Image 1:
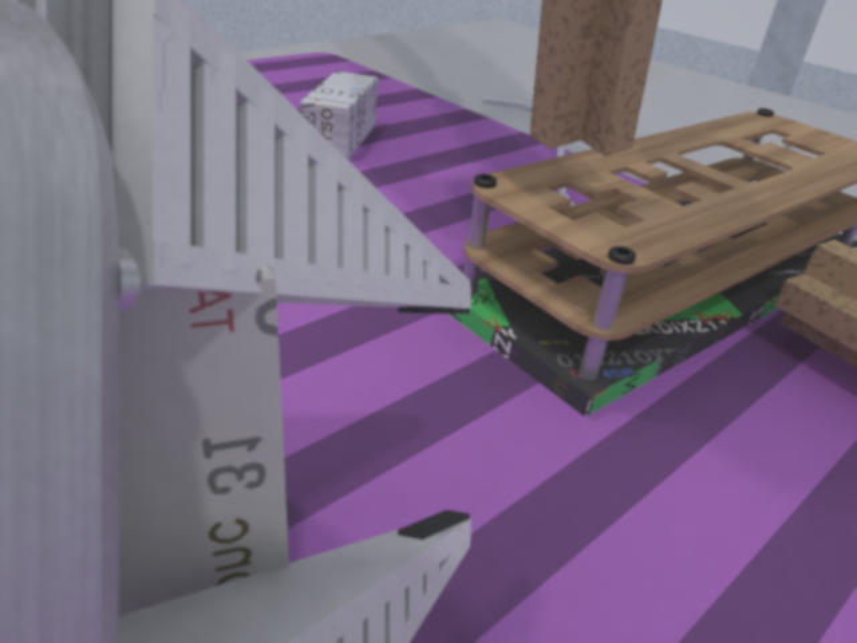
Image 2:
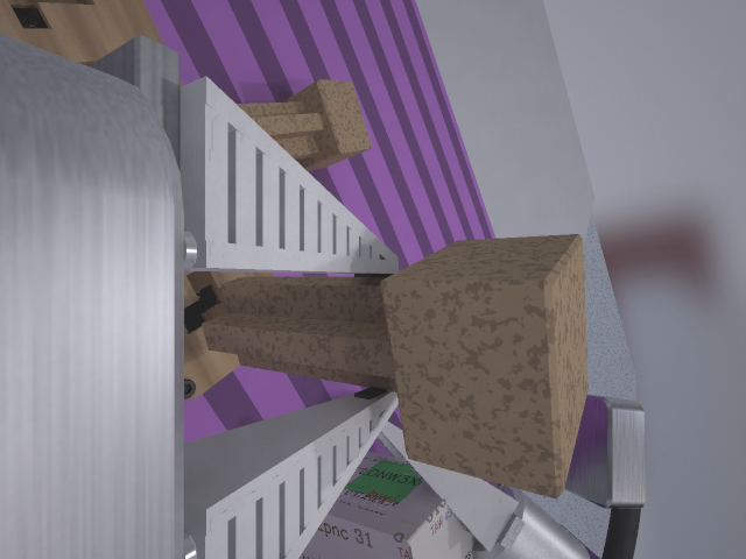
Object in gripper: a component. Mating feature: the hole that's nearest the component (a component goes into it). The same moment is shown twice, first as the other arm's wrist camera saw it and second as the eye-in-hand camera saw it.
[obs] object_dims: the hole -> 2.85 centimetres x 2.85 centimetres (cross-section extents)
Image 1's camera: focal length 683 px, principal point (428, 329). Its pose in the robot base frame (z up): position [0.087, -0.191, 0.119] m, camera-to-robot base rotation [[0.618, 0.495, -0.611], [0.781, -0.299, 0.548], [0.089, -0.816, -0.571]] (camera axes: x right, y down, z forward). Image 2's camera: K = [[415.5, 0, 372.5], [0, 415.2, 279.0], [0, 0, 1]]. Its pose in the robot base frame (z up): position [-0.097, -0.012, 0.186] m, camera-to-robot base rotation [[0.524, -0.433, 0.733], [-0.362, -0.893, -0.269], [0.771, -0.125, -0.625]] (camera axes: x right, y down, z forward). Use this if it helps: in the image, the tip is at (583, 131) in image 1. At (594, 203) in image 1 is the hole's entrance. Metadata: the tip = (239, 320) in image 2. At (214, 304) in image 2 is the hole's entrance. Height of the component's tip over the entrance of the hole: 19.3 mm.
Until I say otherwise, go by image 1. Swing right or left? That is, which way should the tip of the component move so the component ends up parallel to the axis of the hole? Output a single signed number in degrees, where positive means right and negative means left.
-4

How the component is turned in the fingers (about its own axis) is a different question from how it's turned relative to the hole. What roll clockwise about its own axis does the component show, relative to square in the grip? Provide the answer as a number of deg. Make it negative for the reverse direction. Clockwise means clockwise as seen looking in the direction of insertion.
-16

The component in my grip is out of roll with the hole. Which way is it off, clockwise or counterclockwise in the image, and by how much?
Clockwise, by 10°.

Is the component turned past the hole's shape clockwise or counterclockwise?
clockwise

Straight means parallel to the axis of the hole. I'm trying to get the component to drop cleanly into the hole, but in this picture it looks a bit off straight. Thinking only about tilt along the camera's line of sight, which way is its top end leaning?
Toward the camera

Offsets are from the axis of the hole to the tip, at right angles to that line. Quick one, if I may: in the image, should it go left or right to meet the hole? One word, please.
right

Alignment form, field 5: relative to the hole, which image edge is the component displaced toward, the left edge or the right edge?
Left edge
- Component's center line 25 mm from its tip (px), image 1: (597, 33)
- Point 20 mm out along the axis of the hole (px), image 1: (612, 132)
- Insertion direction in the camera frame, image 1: [-0.09, 0.82, 0.57]
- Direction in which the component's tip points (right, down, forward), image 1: [0.01, 0.74, 0.67]
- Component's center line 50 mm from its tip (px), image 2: (361, 331)
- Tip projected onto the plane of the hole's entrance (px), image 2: (209, 324)
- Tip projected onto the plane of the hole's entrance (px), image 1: (568, 199)

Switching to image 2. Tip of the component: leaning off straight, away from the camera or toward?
Toward

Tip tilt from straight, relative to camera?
5° toward the camera.
